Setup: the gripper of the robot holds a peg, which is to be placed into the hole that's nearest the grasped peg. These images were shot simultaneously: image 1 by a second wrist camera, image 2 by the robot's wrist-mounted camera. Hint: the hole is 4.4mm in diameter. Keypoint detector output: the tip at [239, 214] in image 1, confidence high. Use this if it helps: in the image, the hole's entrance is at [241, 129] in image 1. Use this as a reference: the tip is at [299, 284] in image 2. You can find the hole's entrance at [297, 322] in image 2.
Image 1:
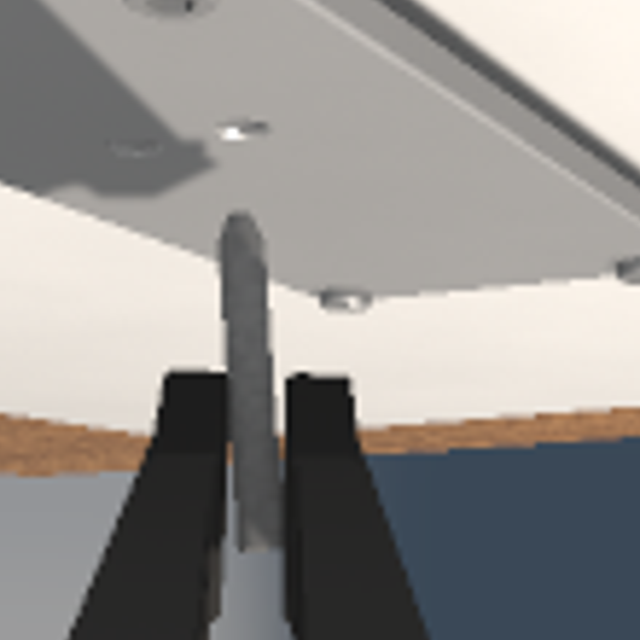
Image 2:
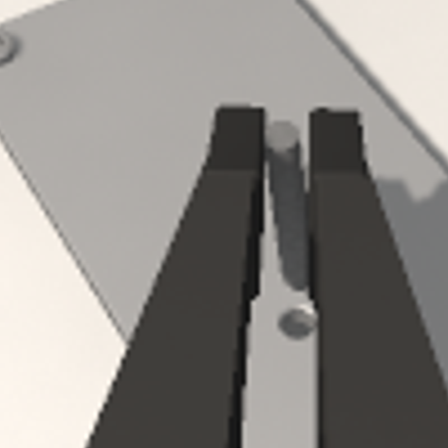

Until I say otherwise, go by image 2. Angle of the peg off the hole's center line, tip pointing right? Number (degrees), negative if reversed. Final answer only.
5

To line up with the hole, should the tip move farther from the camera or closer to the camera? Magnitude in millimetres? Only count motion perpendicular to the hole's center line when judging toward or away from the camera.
1 mm closer

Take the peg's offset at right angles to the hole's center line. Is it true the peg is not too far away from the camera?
No
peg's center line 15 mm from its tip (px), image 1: [250, 388]
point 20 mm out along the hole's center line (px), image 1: [234, 360]
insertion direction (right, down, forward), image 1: [0.02, -0.99, 0.10]
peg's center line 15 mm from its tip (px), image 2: [290, 213]
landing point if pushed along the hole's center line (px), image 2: [297, 315]
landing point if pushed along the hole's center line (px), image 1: [241, 132]
